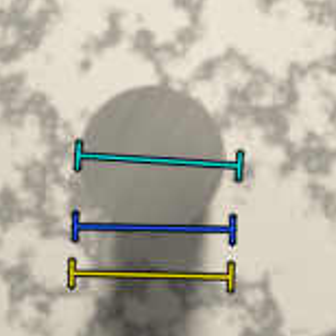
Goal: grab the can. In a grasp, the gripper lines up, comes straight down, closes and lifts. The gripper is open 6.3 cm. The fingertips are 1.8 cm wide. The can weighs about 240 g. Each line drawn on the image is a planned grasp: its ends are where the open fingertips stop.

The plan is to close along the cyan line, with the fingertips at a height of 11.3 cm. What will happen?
It's held firmly, and lifts cleanly.
